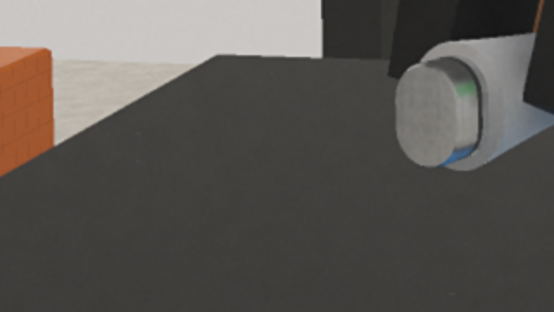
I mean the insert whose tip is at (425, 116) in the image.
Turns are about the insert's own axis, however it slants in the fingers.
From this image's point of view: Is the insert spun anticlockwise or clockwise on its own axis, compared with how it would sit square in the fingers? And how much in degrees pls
4 deg anticlockwise
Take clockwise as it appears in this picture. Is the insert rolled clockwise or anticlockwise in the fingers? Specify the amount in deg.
4 deg anticlockwise
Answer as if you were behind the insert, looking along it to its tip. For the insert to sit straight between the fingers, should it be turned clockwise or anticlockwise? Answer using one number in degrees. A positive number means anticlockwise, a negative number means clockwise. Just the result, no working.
+4
